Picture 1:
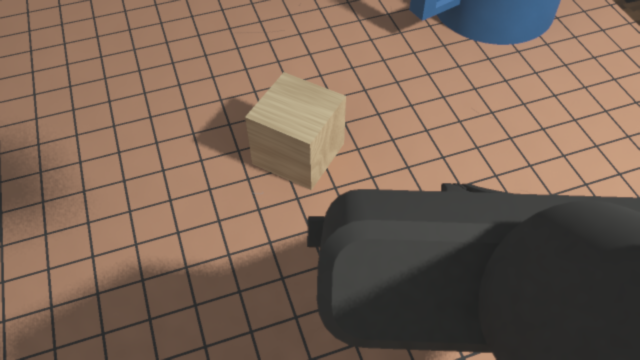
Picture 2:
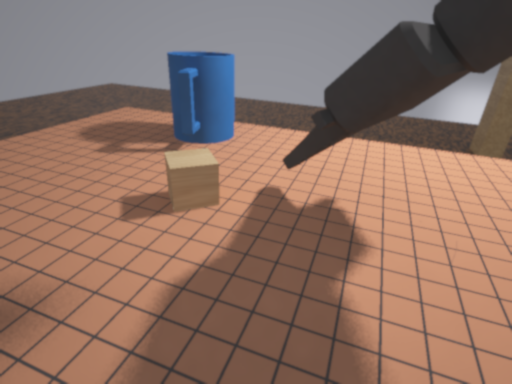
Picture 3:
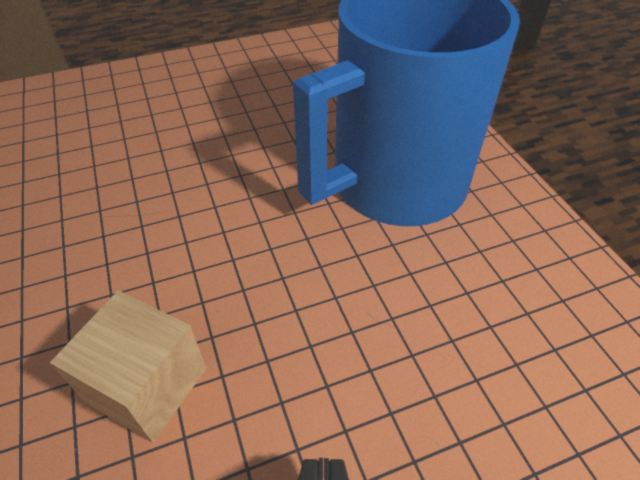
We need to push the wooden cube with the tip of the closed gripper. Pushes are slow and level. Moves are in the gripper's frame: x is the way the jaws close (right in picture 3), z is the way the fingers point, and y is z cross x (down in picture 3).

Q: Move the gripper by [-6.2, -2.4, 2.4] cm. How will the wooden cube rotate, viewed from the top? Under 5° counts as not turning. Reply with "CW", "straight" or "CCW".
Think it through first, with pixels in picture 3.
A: The push goes from [323, 472] to [156, 374].
In picture 3, it goes mostly left.
The center of mass is at [135, 365]. Projected to the push's height, it's at [132, 360].
The push's line passes through the center of mass.
Pushing left, through the center of mass, slides it with almost no turn.
Answer: straight
